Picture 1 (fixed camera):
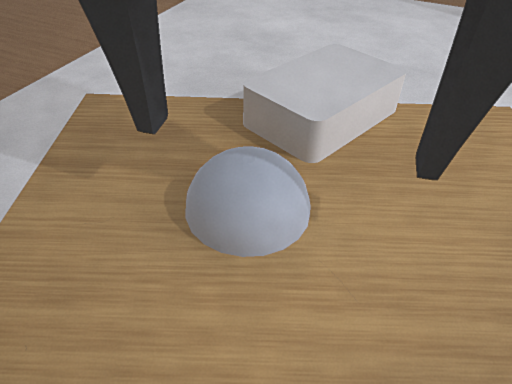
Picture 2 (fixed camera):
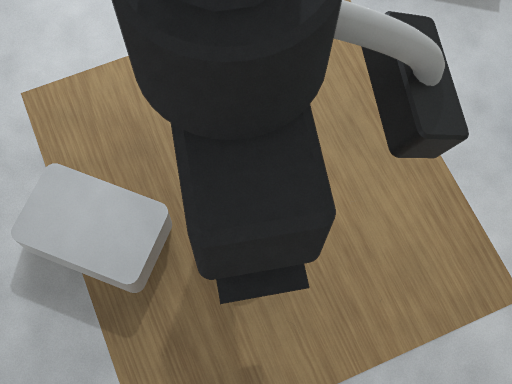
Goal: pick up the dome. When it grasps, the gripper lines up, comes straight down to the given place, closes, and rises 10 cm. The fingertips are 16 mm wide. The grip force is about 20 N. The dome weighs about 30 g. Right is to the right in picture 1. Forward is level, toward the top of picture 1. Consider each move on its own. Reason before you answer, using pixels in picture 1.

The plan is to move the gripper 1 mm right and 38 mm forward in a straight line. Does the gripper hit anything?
Path of the gripper's tip: (282, 145) to (279, 98)
Height above the table: 39 mm to 39 mm
Nothing is in the way.
Answer: No.

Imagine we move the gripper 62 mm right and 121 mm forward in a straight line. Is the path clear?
Path of the gripper's tip: (282, 145) to (373, 35)
Height above the table: 39 mm to 39 mm
Nothing is in the way.
Answer: Yes.

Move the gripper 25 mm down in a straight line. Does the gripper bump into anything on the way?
Path of the gripper's tip: (282, 145) to (278, 192)
Height above the table: 39 mm to 14 mm
Nothing is in the way.
Answer: No.
